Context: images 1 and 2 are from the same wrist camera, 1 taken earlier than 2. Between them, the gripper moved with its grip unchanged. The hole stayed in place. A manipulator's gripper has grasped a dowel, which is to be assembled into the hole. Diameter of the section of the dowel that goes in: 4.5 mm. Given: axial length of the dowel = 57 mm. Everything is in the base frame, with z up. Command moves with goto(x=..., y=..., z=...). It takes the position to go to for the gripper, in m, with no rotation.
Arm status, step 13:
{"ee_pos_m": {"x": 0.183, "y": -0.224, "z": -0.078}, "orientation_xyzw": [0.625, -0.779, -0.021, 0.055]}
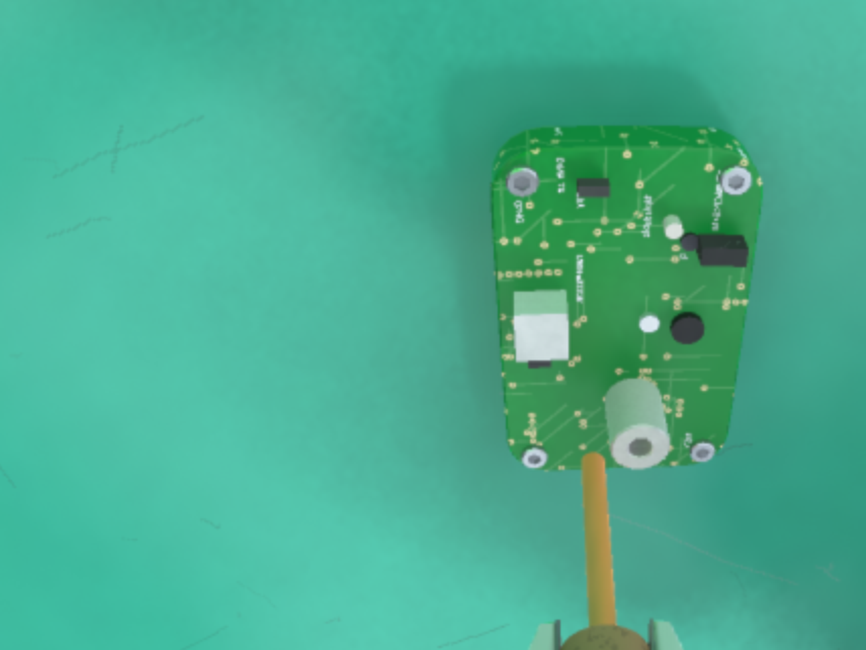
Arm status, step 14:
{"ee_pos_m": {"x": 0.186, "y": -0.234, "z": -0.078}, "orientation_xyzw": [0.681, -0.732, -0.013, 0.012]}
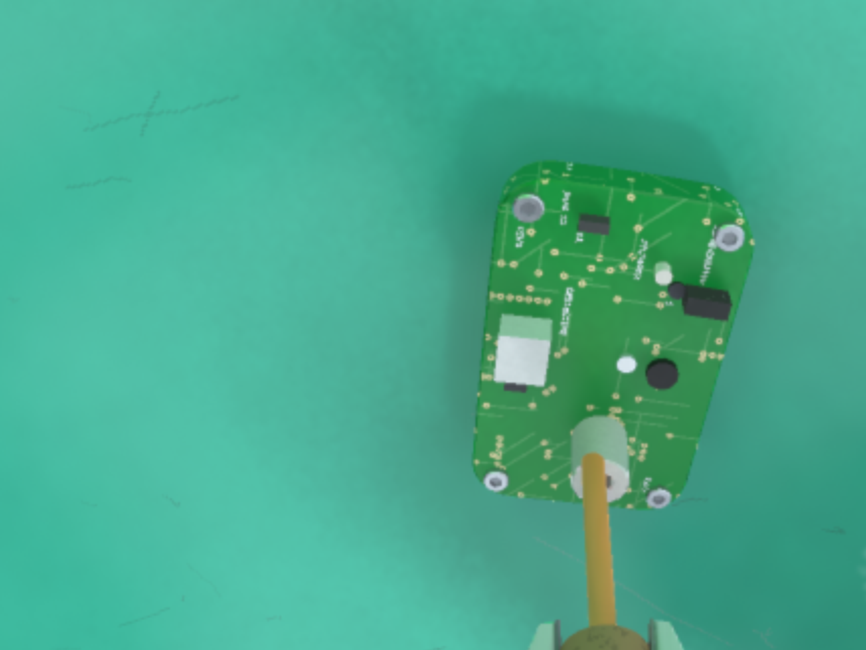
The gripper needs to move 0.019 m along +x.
goto(x=0.205, y=-0.234, z=-0.078)

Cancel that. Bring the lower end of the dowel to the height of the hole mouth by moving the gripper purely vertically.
goto(x=0.186, y=-0.234, z=-0.078)
